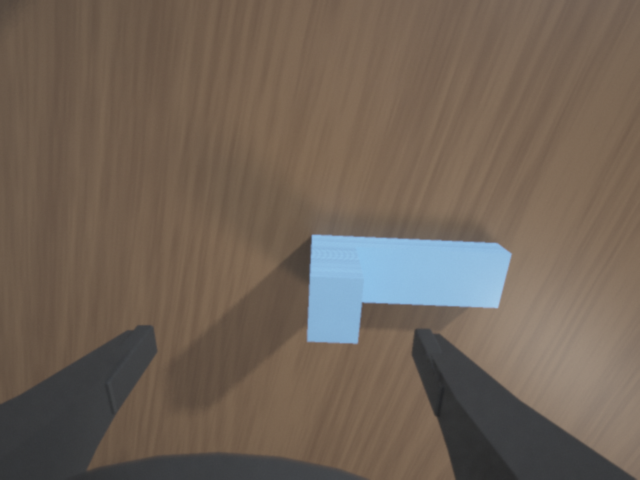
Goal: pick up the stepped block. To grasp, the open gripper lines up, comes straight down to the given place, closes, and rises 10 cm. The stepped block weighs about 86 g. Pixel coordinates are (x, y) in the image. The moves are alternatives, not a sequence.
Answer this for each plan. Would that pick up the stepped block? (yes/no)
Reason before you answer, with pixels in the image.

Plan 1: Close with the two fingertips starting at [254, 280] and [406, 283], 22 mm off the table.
Way in: clear.
The fingers overlap it by 34 mm from their tips.
Width at the pads: 23 mm
Once gripped, the pads press on it head-on.
Weight: about 86 g
Center of mass: [382, 277], 28 mm horizontally from the middle of where it's gripped
The pads can hold that.
Answer: yes

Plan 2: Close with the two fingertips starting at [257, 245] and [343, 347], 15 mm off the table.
Way in: clear.
The fingers overlap it by 39 mm from their tips.
They meet a corner or a slope.
That's too steep for friction to hold.
Answer: no

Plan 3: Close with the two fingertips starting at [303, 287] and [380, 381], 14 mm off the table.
Way in: a finger hits the stepped block at [308, 322].
Answer: no
